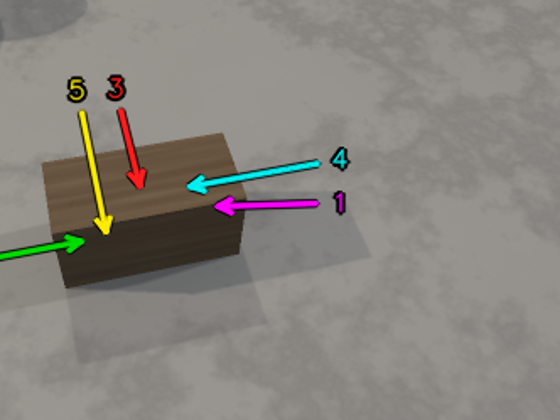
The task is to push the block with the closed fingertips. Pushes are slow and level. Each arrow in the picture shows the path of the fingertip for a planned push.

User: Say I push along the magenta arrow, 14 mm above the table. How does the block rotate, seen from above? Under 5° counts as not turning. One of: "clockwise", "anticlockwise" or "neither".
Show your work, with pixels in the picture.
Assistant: The push goes from [316, 203] to [217, 206].
In the picture, it goes mostly left.
The center of mass is at [144, 210].
The push's line passes through the center of mass.
Pushing left, through the center of mass, slides it with almost no turn.
Answer: neither
